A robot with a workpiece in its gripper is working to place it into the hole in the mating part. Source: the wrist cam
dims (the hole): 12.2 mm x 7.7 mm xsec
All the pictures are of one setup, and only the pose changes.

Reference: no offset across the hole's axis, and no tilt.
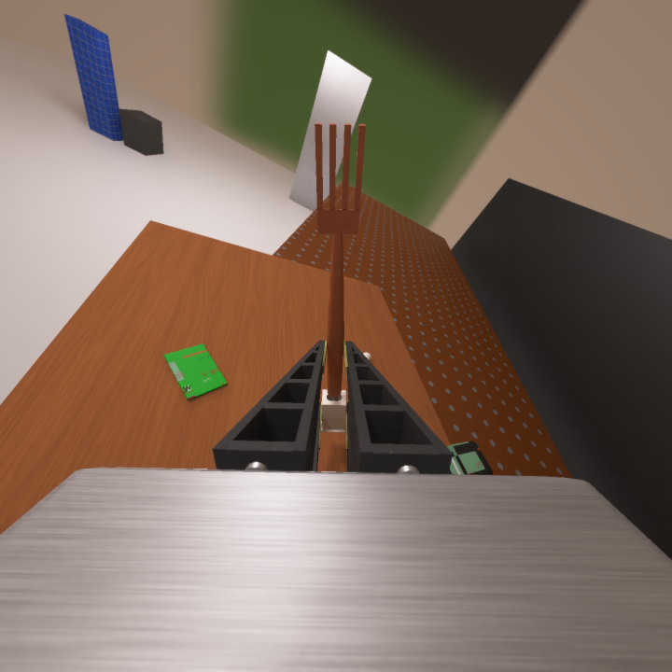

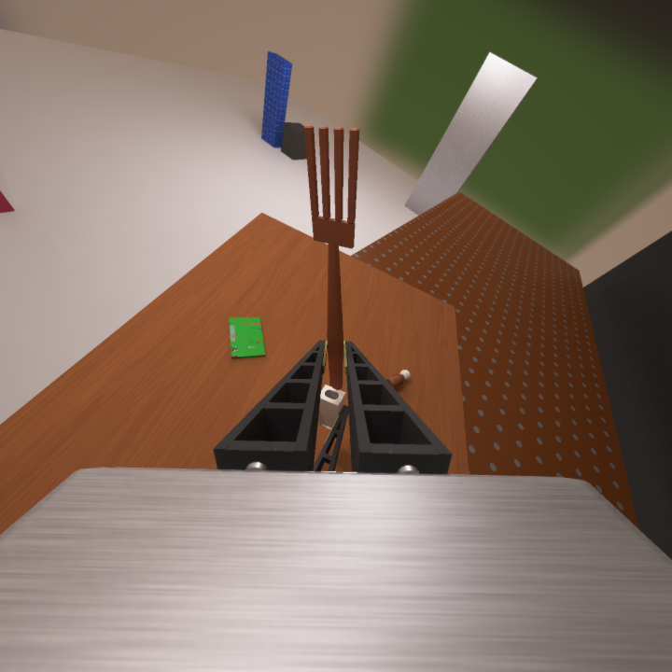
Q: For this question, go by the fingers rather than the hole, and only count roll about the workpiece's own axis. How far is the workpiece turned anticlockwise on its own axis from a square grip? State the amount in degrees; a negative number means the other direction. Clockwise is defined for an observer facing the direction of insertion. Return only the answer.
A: -24.8
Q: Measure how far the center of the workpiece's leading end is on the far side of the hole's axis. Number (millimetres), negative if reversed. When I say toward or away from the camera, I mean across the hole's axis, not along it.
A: 2.7
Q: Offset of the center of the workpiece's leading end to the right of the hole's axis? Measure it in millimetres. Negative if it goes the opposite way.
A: 3.4

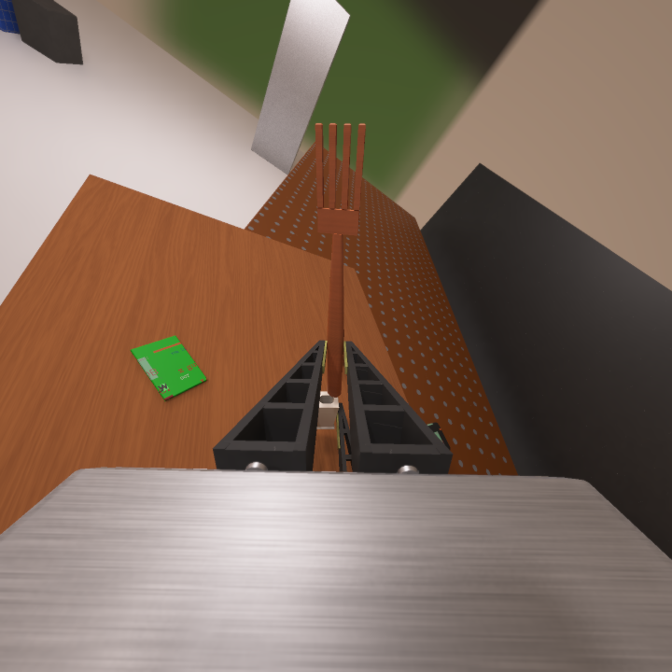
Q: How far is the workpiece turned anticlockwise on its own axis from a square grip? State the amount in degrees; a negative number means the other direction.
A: -11.0
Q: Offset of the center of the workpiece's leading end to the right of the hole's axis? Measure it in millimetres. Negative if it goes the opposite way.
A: 4.9

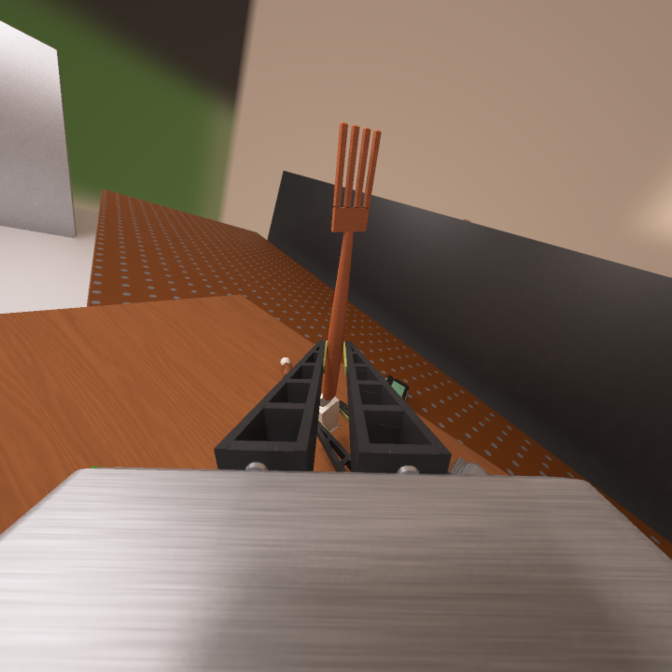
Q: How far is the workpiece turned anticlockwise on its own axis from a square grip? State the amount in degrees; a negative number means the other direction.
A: 30.9
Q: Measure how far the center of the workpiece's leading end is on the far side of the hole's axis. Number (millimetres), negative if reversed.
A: -4.1
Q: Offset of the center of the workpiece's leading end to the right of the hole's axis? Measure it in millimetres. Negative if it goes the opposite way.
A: 3.2

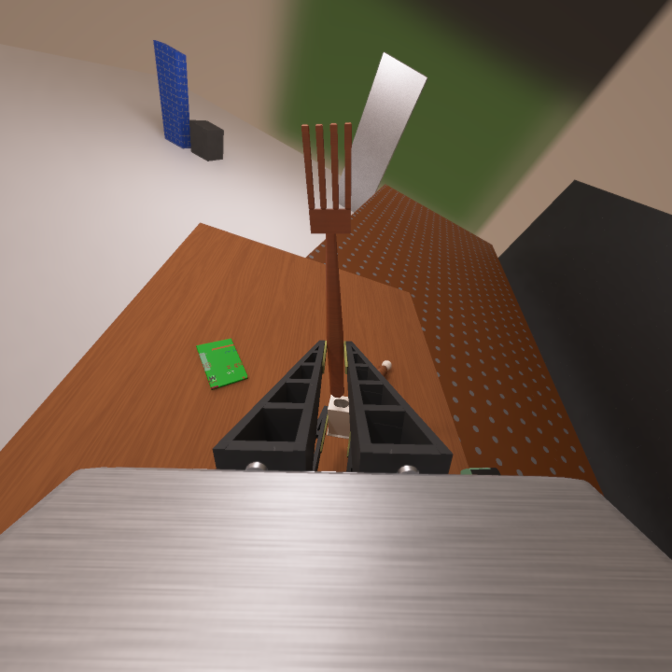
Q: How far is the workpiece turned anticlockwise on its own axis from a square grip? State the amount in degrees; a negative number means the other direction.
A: -6.5
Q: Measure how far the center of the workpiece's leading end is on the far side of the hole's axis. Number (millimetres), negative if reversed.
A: 1.2
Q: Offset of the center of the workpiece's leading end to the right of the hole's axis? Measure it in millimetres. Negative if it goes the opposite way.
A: -3.0

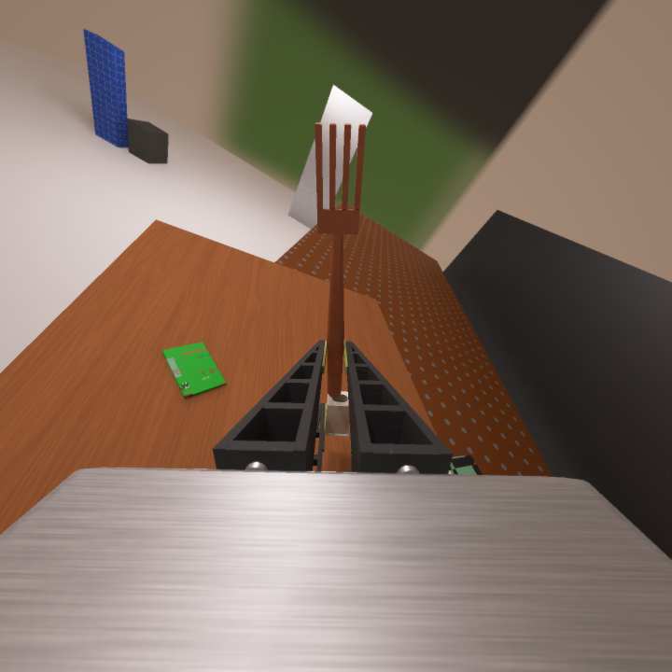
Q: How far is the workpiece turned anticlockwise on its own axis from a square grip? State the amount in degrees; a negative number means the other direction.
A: 0.0
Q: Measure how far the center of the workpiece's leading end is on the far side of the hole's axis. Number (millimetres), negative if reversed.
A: 1.6
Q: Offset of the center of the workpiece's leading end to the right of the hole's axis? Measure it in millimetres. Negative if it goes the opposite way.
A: -4.7

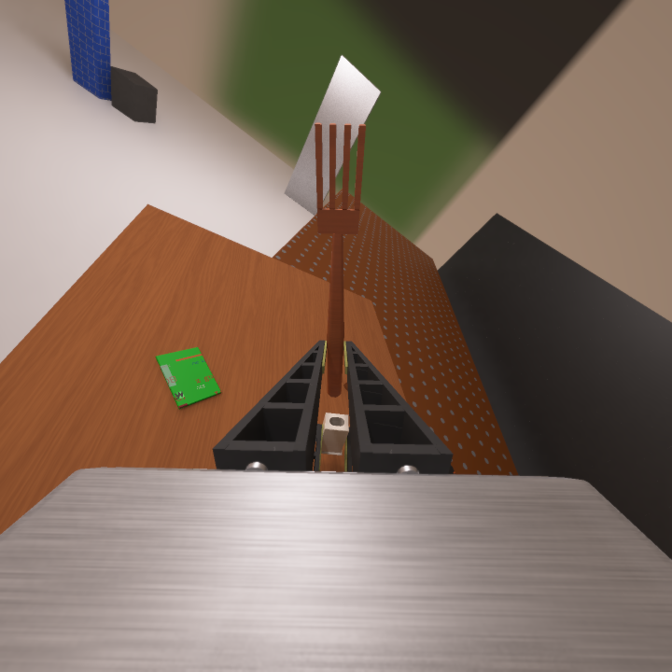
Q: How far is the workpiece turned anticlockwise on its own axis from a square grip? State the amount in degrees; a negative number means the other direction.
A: 0.0
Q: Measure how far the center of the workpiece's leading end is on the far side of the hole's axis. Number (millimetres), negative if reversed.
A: 9.4
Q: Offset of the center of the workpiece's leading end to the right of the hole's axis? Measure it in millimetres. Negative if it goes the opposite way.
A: -7.9

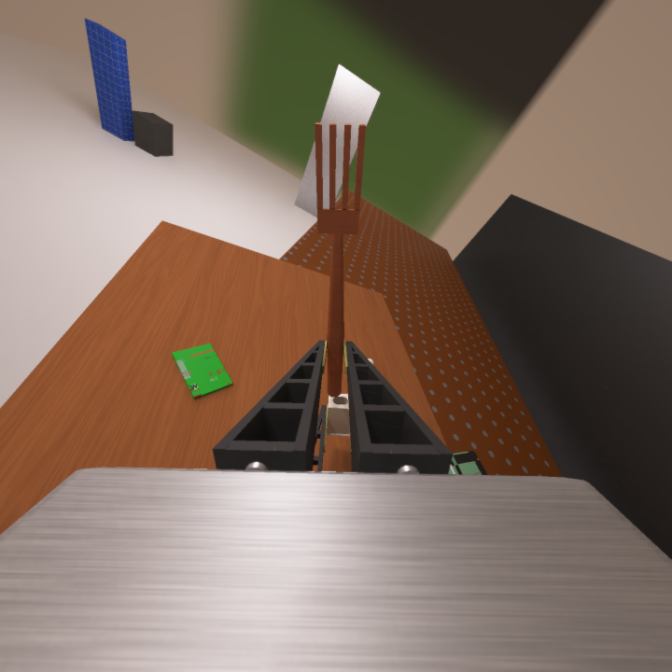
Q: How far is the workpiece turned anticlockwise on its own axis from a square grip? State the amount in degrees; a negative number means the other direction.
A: 0.0
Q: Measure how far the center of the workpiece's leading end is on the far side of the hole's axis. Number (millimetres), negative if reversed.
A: -0.7
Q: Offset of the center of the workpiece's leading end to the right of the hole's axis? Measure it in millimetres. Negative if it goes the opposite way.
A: -5.3
